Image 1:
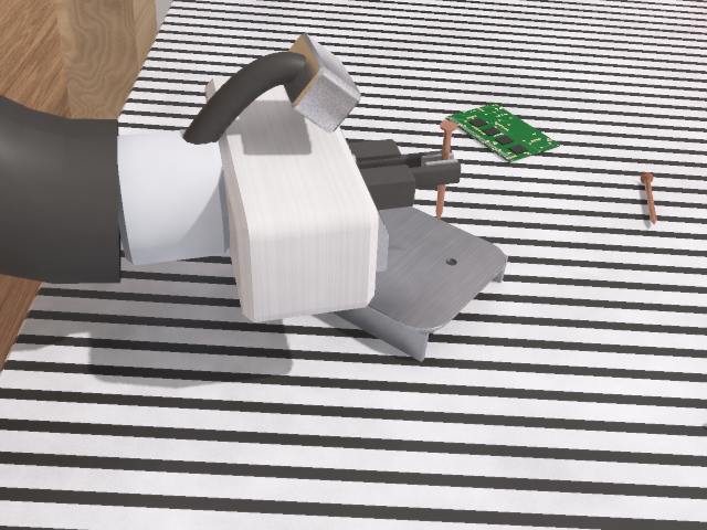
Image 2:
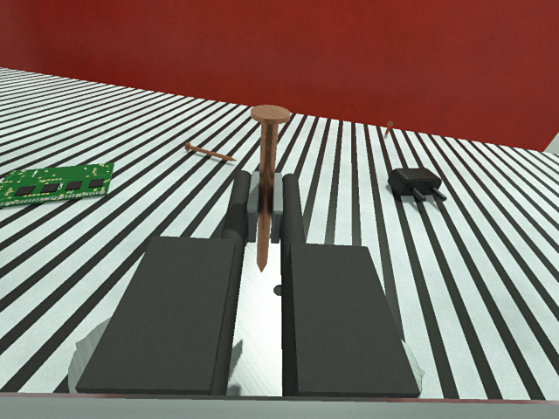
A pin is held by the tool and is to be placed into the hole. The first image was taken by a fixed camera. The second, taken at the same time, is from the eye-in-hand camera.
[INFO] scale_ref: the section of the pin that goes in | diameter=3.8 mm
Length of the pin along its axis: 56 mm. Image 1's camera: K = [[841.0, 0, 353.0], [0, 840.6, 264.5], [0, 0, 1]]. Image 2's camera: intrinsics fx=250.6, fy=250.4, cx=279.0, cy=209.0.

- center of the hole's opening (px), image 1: (451, 261)
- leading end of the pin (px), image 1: (438, 220)
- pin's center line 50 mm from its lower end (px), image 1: (447, 136)
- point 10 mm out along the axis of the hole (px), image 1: (454, 246)
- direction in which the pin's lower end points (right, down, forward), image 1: [-0.03, 0.78, 0.62]
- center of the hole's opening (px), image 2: (280, 290)
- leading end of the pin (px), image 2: (261, 272)
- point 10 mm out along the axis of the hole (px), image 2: (282, 275)
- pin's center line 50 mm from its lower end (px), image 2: (269, 139)
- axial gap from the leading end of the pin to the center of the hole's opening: 21.3 mm
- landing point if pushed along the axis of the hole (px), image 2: (259, 305)
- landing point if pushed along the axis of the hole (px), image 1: (432, 253)
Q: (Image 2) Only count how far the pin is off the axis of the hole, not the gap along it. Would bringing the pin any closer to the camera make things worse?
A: Yes
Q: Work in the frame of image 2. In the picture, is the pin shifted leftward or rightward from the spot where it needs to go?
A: It's shifted leftward.
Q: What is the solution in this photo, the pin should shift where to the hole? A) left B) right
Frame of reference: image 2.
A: B
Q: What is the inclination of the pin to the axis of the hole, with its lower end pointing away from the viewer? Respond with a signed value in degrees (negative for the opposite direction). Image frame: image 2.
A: 3
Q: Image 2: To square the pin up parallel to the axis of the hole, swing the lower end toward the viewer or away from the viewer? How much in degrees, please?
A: toward, 3°
